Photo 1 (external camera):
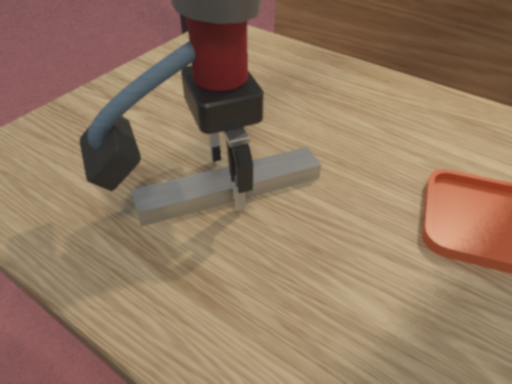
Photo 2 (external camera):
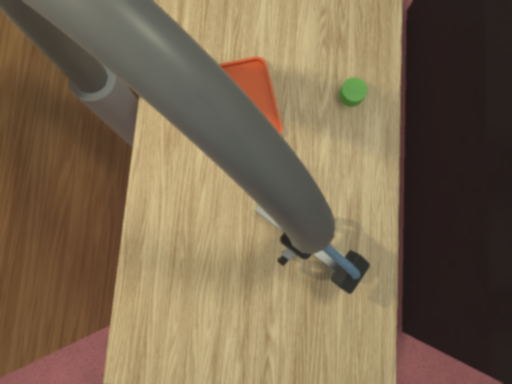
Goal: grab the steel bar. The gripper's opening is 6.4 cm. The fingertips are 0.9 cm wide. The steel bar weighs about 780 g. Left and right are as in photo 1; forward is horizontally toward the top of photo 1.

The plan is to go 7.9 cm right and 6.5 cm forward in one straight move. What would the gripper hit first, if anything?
The steel bar
